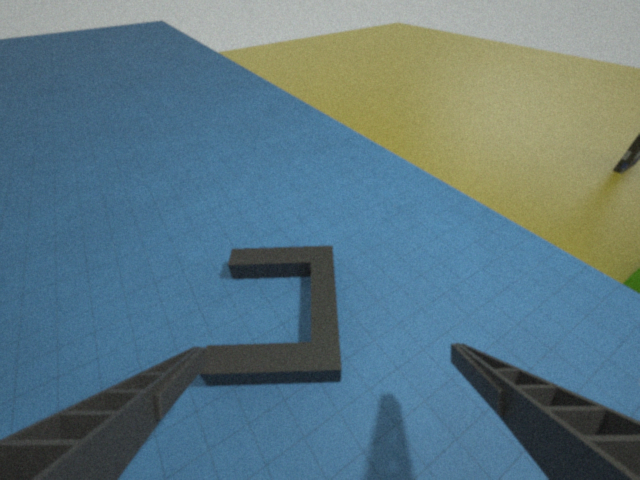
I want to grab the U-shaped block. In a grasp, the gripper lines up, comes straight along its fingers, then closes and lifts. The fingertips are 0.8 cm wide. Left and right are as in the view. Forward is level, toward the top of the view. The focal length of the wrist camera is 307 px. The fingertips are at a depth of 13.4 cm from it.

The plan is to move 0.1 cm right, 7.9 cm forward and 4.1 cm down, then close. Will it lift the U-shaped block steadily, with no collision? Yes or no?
Yes

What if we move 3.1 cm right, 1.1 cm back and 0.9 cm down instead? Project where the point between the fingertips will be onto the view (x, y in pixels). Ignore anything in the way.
[398, 386]

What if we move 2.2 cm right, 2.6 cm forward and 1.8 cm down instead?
[367, 323]
